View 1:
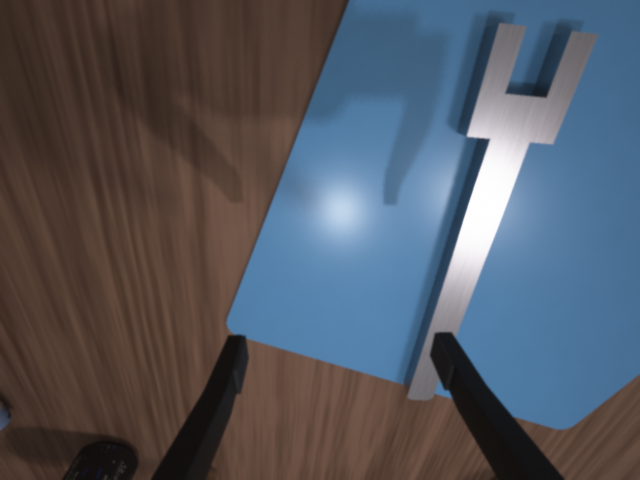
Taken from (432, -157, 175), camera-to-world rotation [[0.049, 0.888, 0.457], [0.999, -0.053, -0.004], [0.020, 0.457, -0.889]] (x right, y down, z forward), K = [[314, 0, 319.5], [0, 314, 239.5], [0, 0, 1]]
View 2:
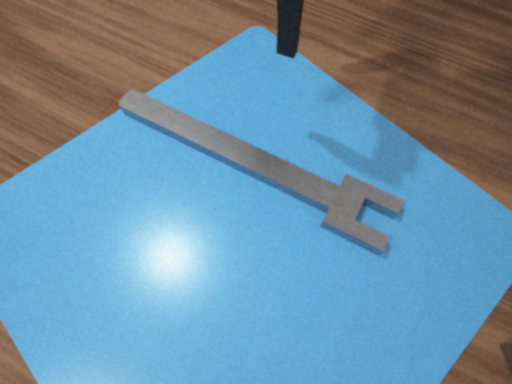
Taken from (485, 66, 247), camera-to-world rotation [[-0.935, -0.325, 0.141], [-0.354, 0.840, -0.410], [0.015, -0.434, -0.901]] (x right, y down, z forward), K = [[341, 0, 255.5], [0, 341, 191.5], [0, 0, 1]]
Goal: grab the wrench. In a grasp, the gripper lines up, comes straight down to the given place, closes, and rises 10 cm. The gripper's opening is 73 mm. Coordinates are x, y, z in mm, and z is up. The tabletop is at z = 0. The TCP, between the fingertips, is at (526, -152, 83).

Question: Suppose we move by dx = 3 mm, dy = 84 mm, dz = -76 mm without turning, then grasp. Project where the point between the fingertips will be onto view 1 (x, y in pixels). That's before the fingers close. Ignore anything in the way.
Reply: (466, 248)

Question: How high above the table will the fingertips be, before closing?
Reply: 7 mm

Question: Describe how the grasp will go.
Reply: It's held firmly, and lifts cleanly.
